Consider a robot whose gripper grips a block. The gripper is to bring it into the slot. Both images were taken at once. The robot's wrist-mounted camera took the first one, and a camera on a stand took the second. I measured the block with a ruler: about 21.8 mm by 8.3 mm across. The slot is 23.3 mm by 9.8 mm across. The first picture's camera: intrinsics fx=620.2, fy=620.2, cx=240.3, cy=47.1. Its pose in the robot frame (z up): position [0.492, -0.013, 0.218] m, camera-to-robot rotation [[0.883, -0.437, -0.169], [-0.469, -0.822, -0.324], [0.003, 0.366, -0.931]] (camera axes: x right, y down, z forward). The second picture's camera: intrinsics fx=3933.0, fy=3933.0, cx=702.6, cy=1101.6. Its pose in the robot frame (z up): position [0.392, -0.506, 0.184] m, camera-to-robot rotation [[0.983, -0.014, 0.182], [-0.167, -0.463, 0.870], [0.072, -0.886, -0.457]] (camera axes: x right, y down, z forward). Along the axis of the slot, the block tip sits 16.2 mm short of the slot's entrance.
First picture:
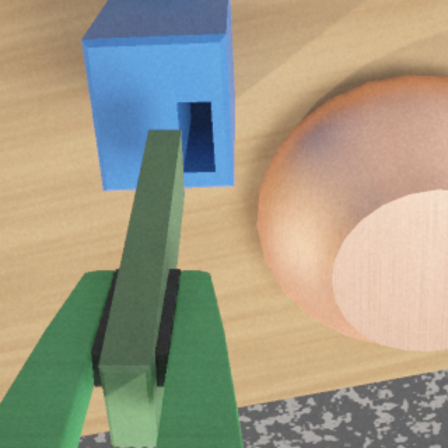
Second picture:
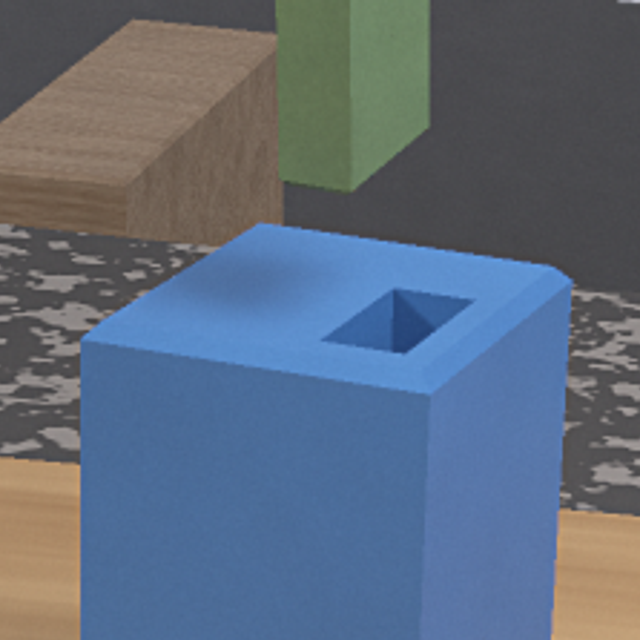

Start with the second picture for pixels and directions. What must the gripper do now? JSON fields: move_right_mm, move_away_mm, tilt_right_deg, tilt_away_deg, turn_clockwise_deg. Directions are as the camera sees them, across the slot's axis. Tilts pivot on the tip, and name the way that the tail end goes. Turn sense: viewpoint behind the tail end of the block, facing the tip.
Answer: {"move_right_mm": 5.4, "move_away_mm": -4.4, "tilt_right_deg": 2, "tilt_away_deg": 6, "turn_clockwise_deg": -2}
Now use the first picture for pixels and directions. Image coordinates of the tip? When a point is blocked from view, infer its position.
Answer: (167, 162)
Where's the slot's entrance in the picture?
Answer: (196, 138)
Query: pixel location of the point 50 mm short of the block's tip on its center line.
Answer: (142, 325)
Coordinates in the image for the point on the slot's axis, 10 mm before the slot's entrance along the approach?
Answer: (194, 156)
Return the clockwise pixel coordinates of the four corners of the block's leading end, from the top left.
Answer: (151, 130), (178, 130), (181, 191), (156, 191)
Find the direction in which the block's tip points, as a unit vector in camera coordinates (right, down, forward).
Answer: [-0.01, -0.47, 0.88]
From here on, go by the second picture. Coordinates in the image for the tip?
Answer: (355, 159)
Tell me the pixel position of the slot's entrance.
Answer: (399, 320)
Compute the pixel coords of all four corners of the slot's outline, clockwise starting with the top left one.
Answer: (319, 340), (393, 287), (476, 300), (405, 354)
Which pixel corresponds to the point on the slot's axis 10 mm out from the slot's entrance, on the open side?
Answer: (402, 229)
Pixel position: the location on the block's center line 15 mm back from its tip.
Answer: (354, 23)
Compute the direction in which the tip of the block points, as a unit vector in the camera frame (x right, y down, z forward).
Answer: [-0.04, 0.83, 0.55]
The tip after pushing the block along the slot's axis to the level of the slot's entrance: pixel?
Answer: (350, 306)
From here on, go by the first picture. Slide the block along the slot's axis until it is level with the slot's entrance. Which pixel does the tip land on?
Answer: (173, 131)
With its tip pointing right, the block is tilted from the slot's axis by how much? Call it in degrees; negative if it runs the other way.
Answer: -1.4
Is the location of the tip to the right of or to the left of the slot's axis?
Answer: Left
